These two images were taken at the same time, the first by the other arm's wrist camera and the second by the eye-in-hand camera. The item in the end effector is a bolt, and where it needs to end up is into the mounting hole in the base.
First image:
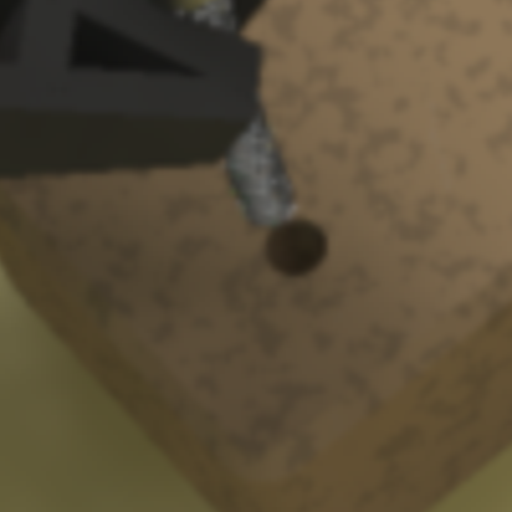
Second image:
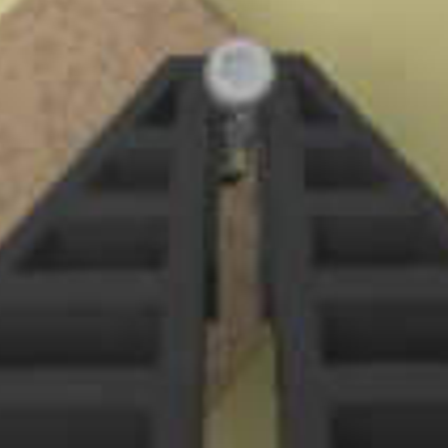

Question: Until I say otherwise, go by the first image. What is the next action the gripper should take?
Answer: Move the bolt 1.1 mm to the right. Then push it straight in.
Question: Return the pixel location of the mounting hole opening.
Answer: (296,247)
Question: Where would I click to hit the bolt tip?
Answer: (267,202)
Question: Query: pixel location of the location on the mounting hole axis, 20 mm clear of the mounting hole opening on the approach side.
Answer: (250,109)
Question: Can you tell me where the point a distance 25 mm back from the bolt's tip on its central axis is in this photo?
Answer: (201,21)
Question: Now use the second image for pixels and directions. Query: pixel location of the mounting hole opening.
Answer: (227,164)
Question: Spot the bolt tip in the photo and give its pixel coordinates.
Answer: (232,155)
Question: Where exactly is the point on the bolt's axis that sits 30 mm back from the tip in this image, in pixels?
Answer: (238,85)
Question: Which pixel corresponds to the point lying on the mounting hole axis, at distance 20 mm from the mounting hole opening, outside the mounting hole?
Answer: (226,122)
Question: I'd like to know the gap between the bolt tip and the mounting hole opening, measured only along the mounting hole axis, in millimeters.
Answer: 7.9 mm
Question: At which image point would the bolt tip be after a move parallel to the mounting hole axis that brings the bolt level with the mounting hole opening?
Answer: (233,171)
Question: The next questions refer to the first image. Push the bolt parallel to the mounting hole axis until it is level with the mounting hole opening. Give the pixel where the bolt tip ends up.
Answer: (285,253)
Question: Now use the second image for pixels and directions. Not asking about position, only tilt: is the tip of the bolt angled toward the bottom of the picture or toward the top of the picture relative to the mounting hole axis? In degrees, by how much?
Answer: 0 deg
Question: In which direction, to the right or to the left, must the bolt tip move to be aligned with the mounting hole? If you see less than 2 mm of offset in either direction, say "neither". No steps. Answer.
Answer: neither
